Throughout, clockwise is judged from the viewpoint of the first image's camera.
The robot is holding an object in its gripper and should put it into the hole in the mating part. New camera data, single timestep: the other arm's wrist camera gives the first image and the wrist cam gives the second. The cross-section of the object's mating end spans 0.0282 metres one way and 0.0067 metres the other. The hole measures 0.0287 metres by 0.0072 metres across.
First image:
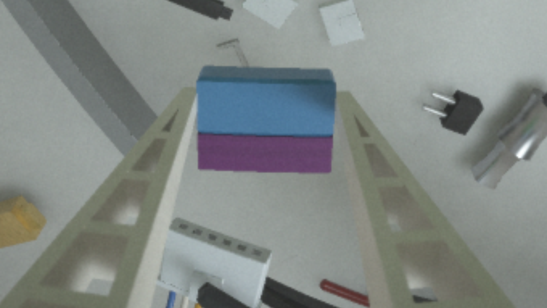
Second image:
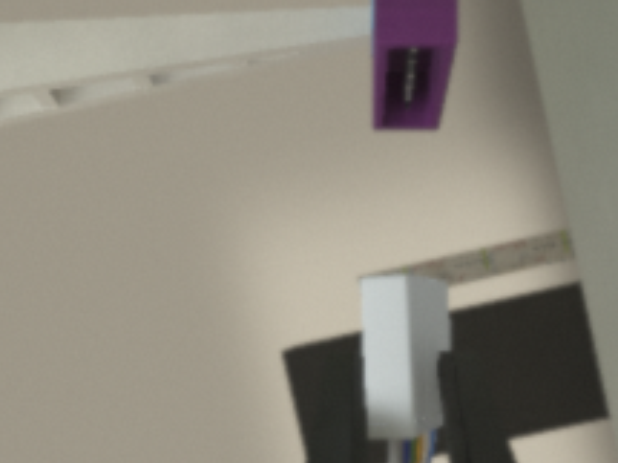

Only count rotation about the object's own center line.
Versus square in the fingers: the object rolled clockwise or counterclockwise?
clockwise
